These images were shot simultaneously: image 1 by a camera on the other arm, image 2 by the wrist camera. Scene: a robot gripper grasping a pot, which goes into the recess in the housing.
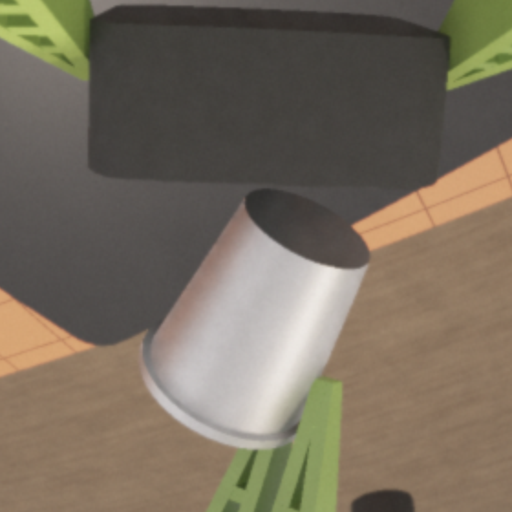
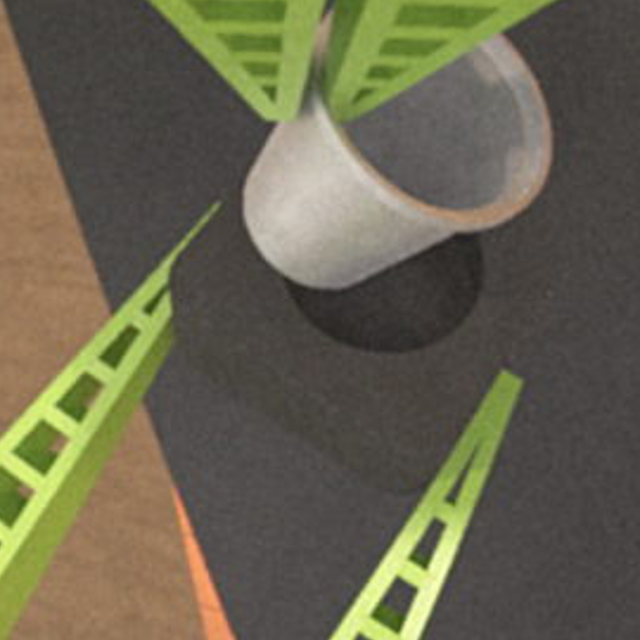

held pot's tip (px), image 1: (308, 227)
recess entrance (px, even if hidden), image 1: (251, 145)
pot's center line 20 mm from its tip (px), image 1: (257, 322)
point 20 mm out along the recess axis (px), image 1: (245, 261)
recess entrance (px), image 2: (383, 258)
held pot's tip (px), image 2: (315, 215)
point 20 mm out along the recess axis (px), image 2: (400, 189)
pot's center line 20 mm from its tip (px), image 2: (383, 150)
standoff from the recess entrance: 1.17 cm
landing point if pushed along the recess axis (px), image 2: (311, 254)
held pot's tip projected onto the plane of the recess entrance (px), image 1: (313, 155)
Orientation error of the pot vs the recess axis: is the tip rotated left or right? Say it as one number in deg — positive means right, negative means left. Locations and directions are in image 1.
21.0
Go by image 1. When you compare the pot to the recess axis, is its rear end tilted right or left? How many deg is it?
21.0° left
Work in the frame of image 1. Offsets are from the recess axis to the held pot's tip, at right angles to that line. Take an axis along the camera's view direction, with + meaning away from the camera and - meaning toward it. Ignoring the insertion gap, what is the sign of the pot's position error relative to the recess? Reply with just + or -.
-
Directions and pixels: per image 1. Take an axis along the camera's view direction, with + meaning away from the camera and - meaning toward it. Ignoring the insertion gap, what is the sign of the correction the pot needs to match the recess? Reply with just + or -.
+
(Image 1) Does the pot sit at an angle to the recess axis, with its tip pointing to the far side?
no
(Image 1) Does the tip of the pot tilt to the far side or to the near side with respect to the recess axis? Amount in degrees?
8.0° to the near side
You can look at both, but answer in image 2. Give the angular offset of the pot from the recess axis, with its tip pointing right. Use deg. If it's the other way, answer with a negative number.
-22.4
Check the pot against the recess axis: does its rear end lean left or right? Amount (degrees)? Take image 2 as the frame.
22.4° right
